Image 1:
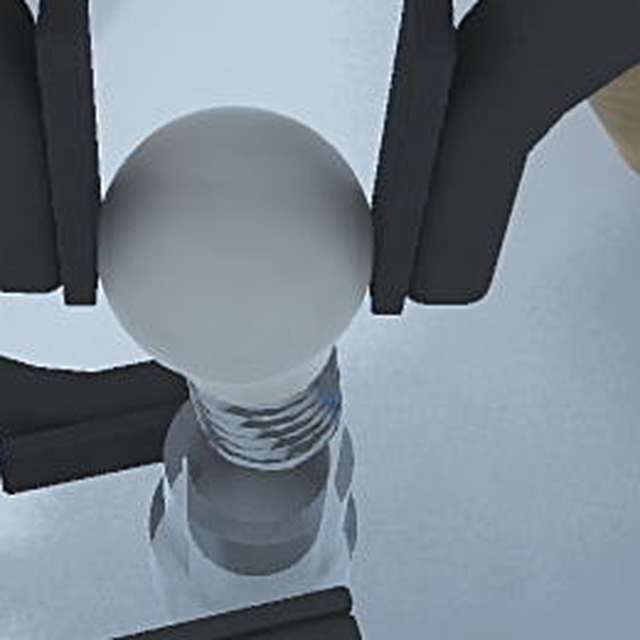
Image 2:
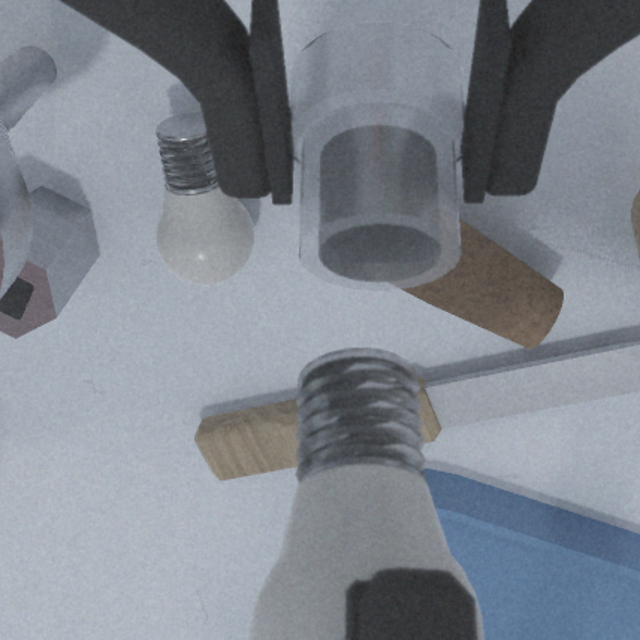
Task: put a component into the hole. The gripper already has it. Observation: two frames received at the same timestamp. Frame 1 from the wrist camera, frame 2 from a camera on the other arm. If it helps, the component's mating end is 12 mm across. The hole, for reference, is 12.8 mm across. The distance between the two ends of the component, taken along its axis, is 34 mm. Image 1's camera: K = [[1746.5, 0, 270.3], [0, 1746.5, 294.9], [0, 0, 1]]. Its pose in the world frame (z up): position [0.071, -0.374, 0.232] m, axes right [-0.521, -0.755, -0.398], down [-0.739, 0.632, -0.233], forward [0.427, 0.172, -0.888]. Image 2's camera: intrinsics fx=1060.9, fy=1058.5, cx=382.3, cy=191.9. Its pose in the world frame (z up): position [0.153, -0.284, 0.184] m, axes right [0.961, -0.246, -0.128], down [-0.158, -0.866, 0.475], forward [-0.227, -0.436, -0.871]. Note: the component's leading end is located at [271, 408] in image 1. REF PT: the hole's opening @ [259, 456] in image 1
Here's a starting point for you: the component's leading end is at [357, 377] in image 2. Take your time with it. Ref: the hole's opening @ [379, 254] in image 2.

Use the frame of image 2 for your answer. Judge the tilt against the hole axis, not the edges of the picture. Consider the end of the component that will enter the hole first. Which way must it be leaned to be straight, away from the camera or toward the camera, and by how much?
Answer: Toward the camera, 8°
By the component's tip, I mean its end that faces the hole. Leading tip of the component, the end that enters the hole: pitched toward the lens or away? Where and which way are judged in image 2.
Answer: Away
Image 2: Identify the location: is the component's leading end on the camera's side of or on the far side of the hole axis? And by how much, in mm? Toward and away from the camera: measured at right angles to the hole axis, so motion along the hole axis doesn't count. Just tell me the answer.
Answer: Camera's side, 0.1 mm
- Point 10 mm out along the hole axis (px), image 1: [263, 403]
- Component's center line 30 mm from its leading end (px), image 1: [225, 201]
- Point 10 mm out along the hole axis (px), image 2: [381, 343]
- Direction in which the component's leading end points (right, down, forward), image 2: [-0.04, -0.77, 0.64]
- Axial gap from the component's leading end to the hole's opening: 13.6 mm
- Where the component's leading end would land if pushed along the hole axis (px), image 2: [357, 254]
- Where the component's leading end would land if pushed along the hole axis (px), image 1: [264, 480]
